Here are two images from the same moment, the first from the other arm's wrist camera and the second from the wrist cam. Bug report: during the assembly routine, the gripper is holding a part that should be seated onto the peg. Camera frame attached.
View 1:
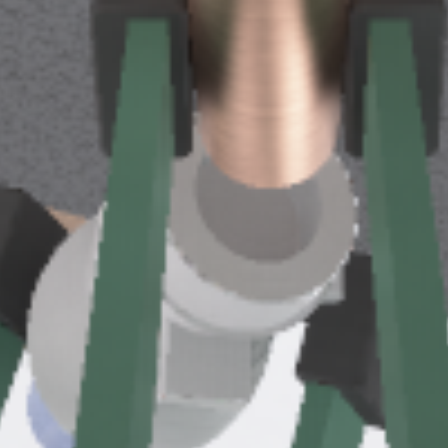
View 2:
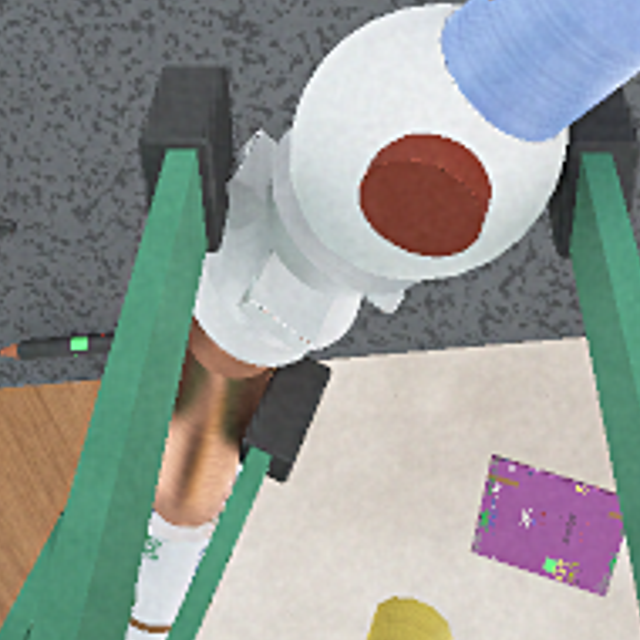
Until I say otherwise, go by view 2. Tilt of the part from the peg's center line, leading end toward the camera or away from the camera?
Away
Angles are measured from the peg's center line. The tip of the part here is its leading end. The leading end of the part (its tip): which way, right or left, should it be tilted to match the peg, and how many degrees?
Right, 20°
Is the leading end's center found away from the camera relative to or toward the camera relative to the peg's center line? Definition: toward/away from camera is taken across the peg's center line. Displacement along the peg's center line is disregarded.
Toward
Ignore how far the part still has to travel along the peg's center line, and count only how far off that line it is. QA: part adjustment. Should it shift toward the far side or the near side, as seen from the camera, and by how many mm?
Far side, 1.6 mm
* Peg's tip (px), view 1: (269, 121)
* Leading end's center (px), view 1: (259, 195)
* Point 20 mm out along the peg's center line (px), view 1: (270, 203)
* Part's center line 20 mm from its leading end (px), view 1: (201, 265)
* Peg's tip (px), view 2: (234, 336)
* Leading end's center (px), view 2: (256, 285)
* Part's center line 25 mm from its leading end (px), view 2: (352, 204)
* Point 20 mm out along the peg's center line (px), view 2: (260, 252)
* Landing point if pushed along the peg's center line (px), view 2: (237, 346)
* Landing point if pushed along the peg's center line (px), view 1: (258, 134)
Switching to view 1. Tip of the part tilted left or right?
Right
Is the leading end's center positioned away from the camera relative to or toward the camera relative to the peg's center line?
Toward
